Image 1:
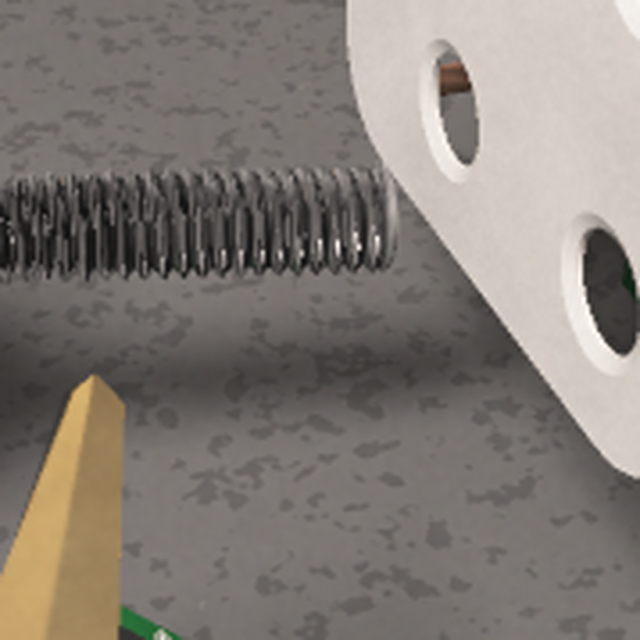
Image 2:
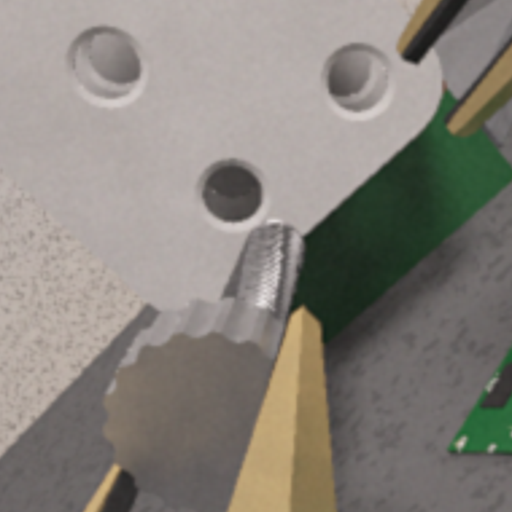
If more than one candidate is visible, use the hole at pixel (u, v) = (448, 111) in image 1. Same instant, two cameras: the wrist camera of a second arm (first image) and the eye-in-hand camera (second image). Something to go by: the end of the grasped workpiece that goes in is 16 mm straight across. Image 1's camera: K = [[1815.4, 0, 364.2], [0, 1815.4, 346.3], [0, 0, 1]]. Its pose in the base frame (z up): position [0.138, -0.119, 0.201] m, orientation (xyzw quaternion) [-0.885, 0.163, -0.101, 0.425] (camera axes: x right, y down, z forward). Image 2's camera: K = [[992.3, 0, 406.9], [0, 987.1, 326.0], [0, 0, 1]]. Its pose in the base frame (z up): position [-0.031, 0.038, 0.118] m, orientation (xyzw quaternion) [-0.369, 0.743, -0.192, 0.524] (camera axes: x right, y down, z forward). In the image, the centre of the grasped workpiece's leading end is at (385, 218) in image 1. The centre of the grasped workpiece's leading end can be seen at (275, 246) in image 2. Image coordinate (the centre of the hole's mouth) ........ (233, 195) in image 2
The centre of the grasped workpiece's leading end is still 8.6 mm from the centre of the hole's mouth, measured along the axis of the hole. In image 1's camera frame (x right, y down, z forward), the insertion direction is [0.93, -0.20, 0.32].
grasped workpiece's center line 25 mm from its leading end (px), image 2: (263, 281)
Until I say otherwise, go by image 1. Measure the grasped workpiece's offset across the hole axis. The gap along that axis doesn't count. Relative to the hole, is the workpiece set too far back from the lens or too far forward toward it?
Too far back from the lens, 9.4 mm.
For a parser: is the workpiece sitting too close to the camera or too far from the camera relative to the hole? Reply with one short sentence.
It is too far from the camera.
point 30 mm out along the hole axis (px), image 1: (244, 147)
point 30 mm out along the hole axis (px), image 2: (235, 223)
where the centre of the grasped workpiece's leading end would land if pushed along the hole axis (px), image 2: (274, 238)
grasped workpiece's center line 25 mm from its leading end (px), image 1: (212, 222)
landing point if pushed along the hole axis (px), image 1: (440, 207)
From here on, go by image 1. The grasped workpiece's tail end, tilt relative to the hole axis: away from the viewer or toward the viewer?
away
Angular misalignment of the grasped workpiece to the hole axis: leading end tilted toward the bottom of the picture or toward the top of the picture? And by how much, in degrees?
down, 9°
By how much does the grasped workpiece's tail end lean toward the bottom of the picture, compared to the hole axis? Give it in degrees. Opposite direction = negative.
-9
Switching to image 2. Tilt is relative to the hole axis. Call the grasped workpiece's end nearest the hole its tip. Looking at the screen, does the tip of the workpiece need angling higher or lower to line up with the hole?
Lower
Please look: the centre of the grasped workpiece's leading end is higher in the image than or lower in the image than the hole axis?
lower
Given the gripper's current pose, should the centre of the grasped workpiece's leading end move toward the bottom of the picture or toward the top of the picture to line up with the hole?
up
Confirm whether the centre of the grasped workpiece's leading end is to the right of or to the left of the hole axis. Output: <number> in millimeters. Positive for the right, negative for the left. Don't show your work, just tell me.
10.3
